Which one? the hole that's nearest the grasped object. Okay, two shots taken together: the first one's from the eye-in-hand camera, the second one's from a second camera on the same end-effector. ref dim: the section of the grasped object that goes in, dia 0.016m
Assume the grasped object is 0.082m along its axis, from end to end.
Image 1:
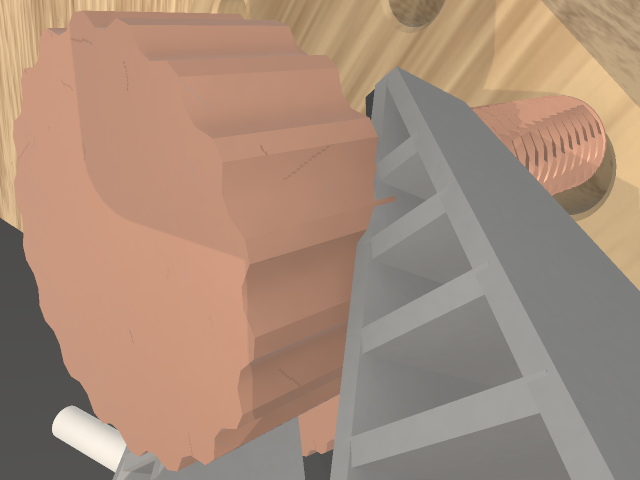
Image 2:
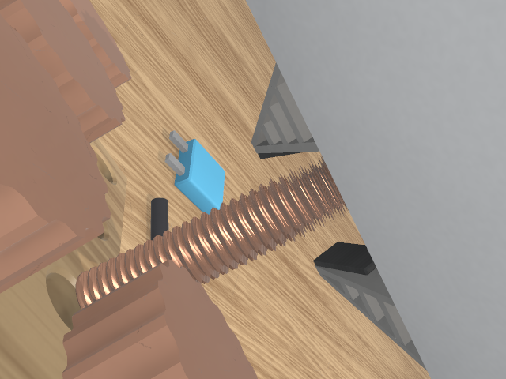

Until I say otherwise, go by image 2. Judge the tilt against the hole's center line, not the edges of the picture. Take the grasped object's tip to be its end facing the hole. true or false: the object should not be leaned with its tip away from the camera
true
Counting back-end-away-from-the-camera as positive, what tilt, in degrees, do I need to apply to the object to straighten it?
5.0 degrees
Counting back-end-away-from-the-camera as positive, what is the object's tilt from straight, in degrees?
-5.0 degrees
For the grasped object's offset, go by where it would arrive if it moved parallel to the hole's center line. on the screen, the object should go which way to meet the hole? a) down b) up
b
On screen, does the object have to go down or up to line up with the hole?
Up
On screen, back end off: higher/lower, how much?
Lower, 3.9°
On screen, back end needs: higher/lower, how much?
Higher, 3.9°
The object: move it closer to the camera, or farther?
Closer
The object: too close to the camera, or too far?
Too far
